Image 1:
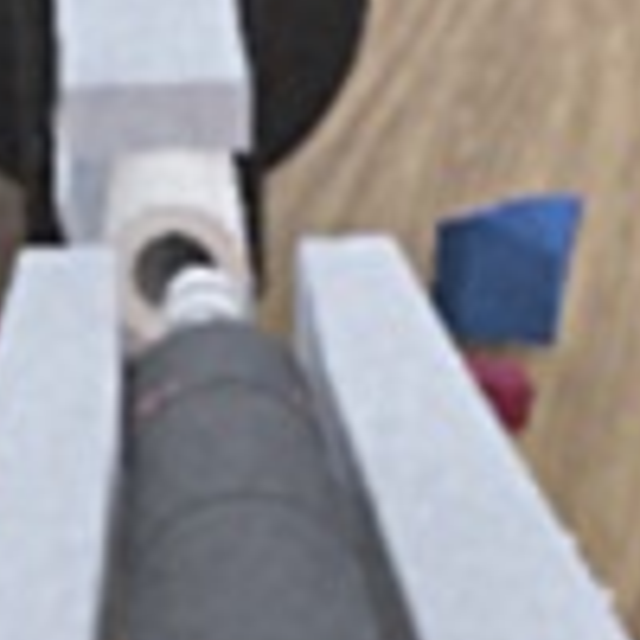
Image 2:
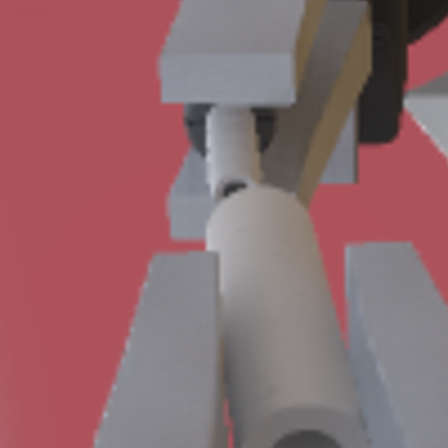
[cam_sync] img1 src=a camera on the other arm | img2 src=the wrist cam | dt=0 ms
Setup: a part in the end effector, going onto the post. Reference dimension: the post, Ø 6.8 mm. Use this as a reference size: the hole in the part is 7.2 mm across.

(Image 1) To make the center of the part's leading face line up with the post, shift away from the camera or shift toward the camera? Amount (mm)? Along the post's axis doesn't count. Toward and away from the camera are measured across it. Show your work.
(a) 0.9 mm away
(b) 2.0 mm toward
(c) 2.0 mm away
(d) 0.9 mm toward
Image 1: leading end at [174, 273], post at [200, 302]
Image 2: leading end at [259, 235], post at [236, 193]
Let g be the gap along the axis, d the offset away from image 1's camera, and s the offset to the right in image 1
s ≈ -1.8 mm
In image 1 it looks 2.7 mm out along the axis: 0.27 g - 0.96 d - 0.02 s = 2.7
In image 2 it looks 4.9 mm out along the axis: 0.37 g + 0.12 d + 0.92 s = 4.9
Solving: g = 17.1 mm, d = 2.0 mm
=> b
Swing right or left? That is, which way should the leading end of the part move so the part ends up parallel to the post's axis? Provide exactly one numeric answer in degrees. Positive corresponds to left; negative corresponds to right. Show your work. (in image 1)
Leading end at [174, 273]
30 mm back along its center line: [172, 204]
If it were straight, that would be at [164, 192]
The difference has a component of 6.3 px right
At about 10.6 px/mm, that's 6.3 / 10.6 = 0.6 mm
Its tail end leans asin(0.6 / 30) = 1° that way, so its leading end points left
=> -1
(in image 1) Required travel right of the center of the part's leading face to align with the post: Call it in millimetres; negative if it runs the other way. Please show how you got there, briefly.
Leading end at [174, 273], post at [200, 302]
Gap along the axis ≈ 17.1 mm
Pushed straight on, it lands at [180, 330]
Its miss has a component of 23.5 px left
Scale that way ≈ 13.16 px/mm
Offset = 23.5 / 13.16 = 1.8 mm
=> 1.8
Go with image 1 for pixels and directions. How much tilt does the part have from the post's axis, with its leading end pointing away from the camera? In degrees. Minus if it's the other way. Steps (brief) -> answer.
Leading end at [174, 273]
30 mm back along its center line: [172, 204]
If it were straight, that would be at [164, 192]
The difference has a component of 13.6 px away from the camera
At about 10.35 px/mm, that's 13.6 / 10.35 = 1.3 mm
Its tail end leans asin(1.3 / 30) = 2° that way, so its leading end points toward the camera
=> -2
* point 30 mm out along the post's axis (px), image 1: [187, 210]
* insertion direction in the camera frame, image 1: [0.01, 0.30, -0.95]
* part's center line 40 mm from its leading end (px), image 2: [294, 411]
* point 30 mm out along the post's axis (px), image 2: [244, 296]
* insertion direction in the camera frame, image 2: [-0.02, -0.45, 0.89]
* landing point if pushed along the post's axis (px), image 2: [253, 180]
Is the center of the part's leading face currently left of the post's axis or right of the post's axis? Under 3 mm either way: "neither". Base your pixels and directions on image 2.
neither
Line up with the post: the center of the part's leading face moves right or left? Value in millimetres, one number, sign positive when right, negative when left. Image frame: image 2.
-2.3
